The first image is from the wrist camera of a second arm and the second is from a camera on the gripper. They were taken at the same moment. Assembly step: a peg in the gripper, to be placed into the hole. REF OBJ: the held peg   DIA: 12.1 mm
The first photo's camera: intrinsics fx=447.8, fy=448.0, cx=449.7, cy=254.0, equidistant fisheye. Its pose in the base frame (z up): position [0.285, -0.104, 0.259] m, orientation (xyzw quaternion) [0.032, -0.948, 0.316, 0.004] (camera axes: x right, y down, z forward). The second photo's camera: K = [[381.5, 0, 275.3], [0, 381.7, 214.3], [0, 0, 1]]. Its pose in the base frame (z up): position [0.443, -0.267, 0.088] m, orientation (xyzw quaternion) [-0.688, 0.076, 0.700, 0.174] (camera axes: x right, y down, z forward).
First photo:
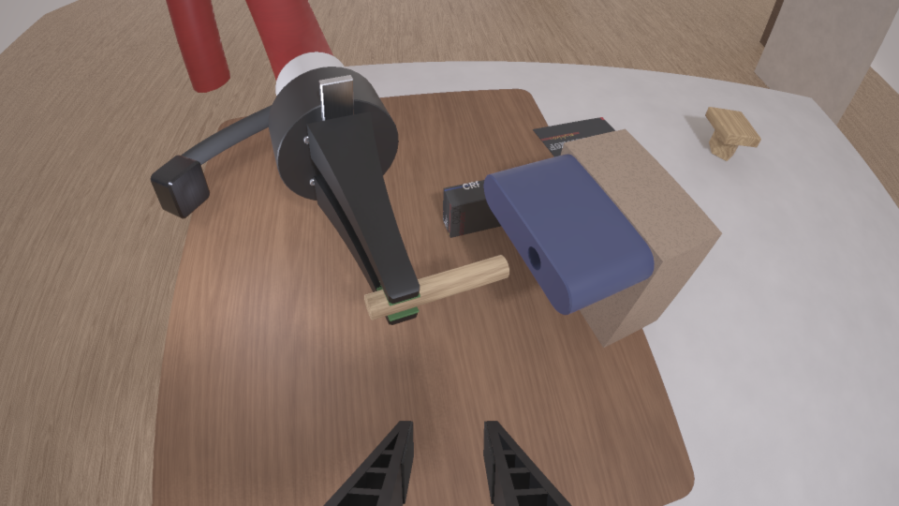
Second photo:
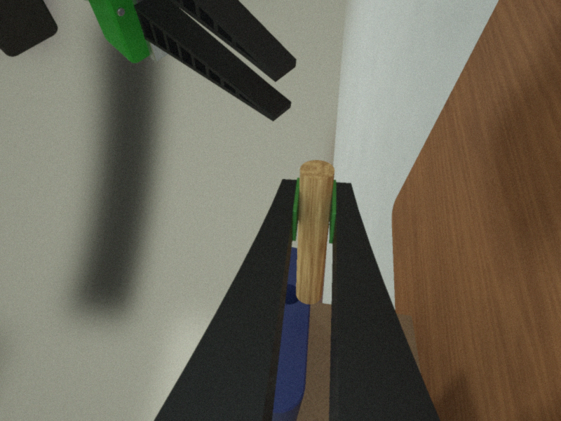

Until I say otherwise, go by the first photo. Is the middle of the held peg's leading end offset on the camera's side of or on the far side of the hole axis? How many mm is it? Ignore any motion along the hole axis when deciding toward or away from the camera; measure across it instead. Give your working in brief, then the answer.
The first photo: tip at (503, 266), hole at (534, 258)
The second photo: tip at (308, 293), hole at (288, 294)
Let g be the gap along the axis, d the offset away from the first photo's camera, and s the offset downward in the first photo
s ≈ -1.5 mm
In the first photo it looks 16.2 mm out along the axis: 0.91 g + 0.42 d = 16.2
In the second photo it looks 9.5 mm across the axis (right is positive): 0.88 d + 0.47 s = 9.5
Solving: g = 12.4 mm, d = 11.6 mm
Answer: far side, 11.6 mm
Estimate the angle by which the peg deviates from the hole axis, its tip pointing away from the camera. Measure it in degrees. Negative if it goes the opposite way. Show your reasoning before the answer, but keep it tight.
If it were straight, the peg would be seen about 69° from end-on
It's seen about 64° from end-on
Its tail end leans 69 - 64 = 5° towards the camera, so its tip points away from the camera
Answer: +5
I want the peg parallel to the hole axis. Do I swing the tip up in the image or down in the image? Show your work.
Tip at (503, 266)
50 mm back along its center line: (411, 294)
If it were straight, that would be at (410, 298)
The difference has a component of 3.7 px up in the image
At about 2.1 px/mm, that's 3.7 / 2.1 = 1.8 mm
Its tail end leans asin(1.8 / 50) = 2° that way, so its tip points down in the image
Answer: up
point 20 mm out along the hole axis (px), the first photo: (498, 271)
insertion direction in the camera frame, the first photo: [0.92, -0.30, 0.26]
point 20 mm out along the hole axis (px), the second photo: (292, 269)
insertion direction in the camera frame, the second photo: [-0.07, 0.73, 0.68]
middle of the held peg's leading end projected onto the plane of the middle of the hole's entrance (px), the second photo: (305, 308)
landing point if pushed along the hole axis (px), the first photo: (524, 258)
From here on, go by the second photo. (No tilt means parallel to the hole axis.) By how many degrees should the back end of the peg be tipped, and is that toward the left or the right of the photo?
5°, toward the right.
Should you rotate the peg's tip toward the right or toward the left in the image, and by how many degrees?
Toward the left, 5°
